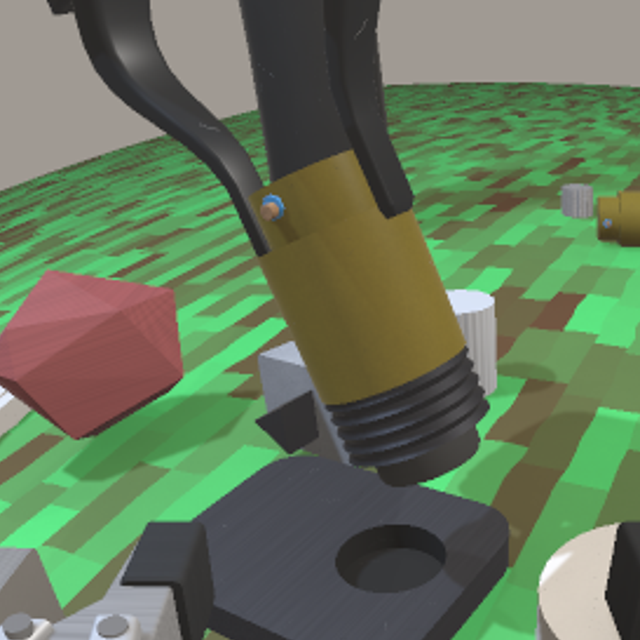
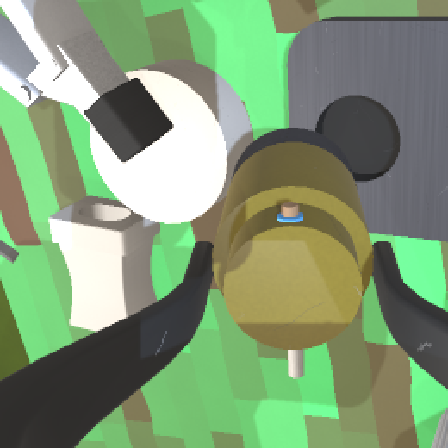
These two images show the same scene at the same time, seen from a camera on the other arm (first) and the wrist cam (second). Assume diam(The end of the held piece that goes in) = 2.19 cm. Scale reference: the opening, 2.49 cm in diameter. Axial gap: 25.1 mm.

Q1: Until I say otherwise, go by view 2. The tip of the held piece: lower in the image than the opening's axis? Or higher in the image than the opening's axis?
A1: Lower

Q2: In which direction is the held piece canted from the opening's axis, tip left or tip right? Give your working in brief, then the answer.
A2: Tip at (292, 178)
50 mm back along its center line: (292, 261)
If it were straight, that would be at (200, 259)
The difference has a component of 86.6 px right
At about 4.82 px/mm, that's 86.6 / 4.82 = 18.0 mm
Its back end leans asin(18.0 / 50) = 21° that way, so its tip points left
Answer: Left
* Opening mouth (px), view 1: (390, 556)
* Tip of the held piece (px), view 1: (431, 461)
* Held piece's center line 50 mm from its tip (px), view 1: (332, 229)
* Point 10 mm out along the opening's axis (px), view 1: (386, 520)
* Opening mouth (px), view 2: (356, 139)
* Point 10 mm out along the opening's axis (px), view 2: (346, 149)
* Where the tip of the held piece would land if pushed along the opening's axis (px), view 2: (324, 151)
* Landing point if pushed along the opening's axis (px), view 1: (437, 559)
